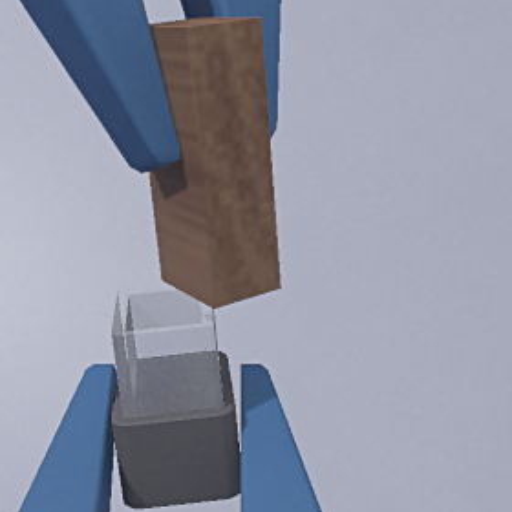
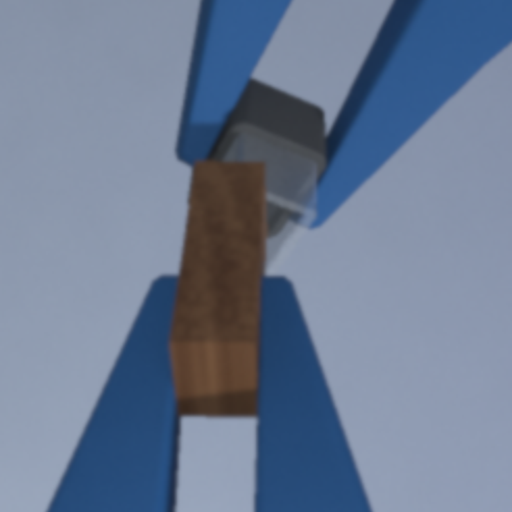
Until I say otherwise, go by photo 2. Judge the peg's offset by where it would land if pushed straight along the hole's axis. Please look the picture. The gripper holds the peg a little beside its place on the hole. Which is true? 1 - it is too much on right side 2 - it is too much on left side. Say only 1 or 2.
2

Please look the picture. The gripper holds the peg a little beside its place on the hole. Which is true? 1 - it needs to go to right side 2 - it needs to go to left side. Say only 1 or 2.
1

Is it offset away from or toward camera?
Toward

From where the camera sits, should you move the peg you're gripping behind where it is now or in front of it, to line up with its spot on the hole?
Behind

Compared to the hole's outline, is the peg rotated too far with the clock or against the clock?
against

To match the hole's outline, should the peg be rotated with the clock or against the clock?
with

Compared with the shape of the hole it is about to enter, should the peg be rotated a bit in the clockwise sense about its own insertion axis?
Yes
